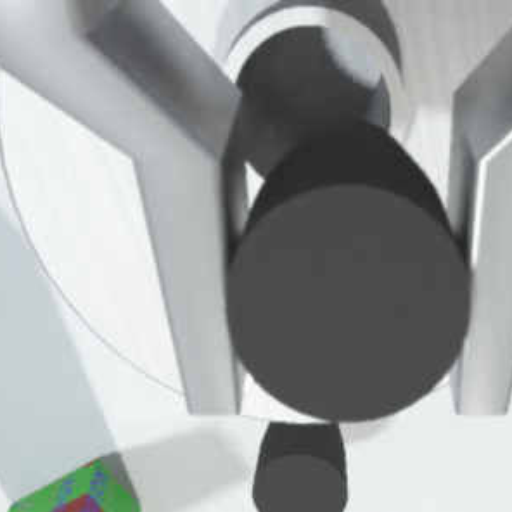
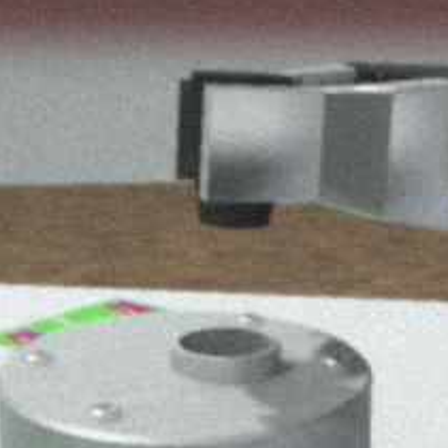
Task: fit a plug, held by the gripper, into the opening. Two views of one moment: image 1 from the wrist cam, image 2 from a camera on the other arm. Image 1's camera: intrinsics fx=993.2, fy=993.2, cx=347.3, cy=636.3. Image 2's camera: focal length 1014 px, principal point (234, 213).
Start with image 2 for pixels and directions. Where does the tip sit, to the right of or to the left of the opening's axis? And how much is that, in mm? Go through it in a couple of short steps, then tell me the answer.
Tip at (234, 222), opening at (225, 341)
Gap along the axis ≈ 26.4 mm
Pushed straight in, it lands at (233, 348)
Its miss has a component of 9.0 px right
Scale that way ≈ 4.83 px/mm
Offset = 9.0 / 4.83 = 1.9 mm
Answer: Right, 1.9 mm

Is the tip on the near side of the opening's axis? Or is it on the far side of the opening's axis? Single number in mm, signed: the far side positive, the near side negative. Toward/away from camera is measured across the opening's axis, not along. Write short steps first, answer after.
Image 2: tip at (234, 222), opening at (225, 341)
Image 1: tip at (347, 193), opening at (311, 116)
Let g be the gap along the axis, d the offset away from image 2's camera, and s the offset to the right in image 2
s ≈ 1.9 mm
In image 2 it looks 23.7 mm out along the axis: 0.95 g + 0.32 d = 23.7
In image 1 it looks 4.4 mm across the axis (right is positive): -0.98 d + 0.18 s = 4.4
Solving: g = 26.3 mm, d = -4.1 mm
Answer: -4.1
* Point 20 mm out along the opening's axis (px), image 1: (306, 176)
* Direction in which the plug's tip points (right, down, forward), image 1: [0.00, -0.66, 0.75]
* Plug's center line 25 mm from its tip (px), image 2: (240, 96)
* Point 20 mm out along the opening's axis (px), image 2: (225, 248)
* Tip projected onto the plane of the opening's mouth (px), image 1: (348, 111)

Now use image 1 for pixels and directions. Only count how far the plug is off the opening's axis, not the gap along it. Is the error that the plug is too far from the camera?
No

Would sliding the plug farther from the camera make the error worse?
No
